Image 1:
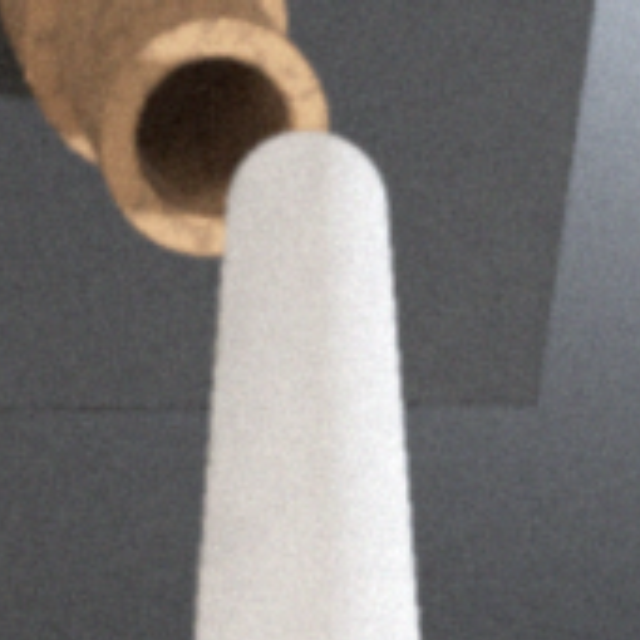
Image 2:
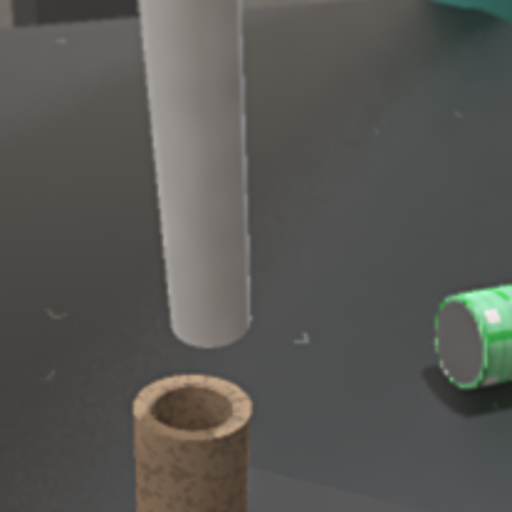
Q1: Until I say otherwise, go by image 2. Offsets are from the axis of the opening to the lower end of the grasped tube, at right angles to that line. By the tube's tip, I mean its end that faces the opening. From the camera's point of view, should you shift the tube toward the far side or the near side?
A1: The near side
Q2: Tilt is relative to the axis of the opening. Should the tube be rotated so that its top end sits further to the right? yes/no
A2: yes
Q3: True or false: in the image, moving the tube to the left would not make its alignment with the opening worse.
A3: True
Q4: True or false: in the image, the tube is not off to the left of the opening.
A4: True
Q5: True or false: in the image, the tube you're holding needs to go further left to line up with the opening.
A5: True
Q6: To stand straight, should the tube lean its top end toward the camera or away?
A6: away
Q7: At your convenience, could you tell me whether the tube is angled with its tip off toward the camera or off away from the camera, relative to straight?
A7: Away
